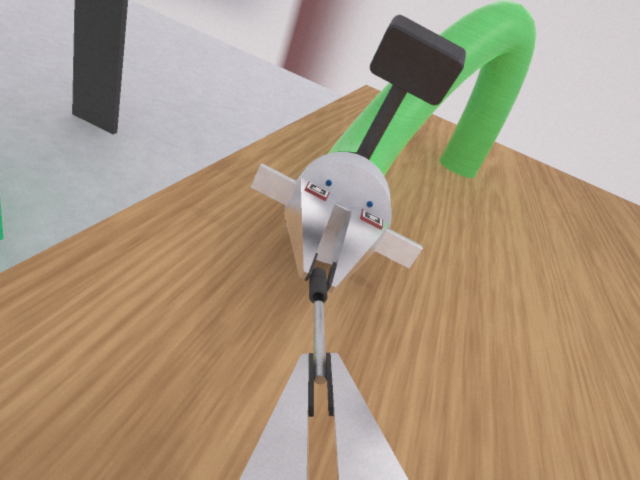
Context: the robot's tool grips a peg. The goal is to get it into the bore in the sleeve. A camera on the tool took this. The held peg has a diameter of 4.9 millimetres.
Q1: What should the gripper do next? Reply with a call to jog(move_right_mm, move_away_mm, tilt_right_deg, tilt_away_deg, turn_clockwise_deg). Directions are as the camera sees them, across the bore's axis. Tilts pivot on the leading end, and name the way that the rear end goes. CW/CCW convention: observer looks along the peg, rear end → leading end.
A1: jog(0.0, 0.0, 0, 0, 0)
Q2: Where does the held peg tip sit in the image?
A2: (318, 304)
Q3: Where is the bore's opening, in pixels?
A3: (318, 297)
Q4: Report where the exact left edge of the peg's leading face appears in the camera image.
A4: (313, 304)
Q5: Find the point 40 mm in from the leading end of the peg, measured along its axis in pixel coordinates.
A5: (319, 362)
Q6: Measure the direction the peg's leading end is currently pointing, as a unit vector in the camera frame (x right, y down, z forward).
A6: [-0.02, -0.43, 0.90]
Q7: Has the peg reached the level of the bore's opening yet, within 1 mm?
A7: No
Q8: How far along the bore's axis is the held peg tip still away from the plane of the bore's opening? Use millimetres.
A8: 6.2 mm
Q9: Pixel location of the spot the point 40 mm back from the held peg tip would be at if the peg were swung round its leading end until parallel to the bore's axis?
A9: (319, 362)
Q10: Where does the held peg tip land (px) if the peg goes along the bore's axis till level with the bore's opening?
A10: (318, 297)
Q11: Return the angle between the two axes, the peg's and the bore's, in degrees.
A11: 0°
